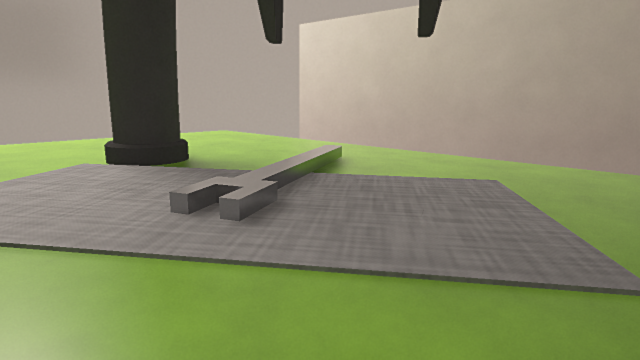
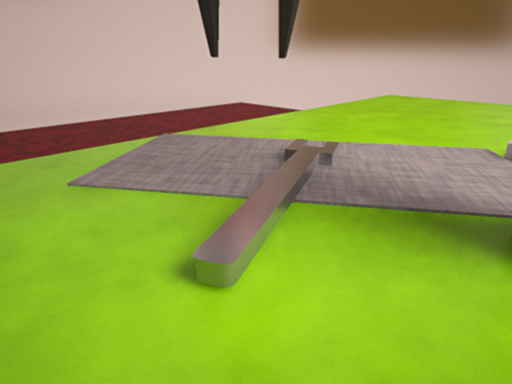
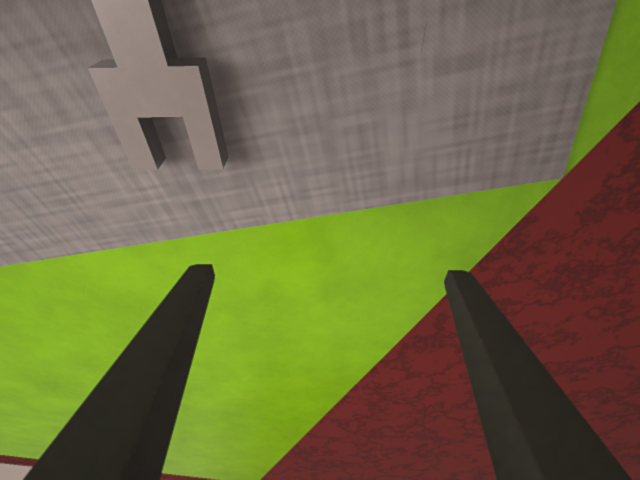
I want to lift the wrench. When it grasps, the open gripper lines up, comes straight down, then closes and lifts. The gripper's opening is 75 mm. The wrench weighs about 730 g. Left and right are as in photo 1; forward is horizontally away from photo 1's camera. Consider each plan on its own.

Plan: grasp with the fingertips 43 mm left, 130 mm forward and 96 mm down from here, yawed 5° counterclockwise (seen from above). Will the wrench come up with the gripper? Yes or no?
Yes

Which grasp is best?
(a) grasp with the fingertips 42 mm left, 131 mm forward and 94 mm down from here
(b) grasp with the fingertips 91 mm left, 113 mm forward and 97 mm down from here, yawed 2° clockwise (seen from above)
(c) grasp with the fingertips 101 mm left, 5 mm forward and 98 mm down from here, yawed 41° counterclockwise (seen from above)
(a)
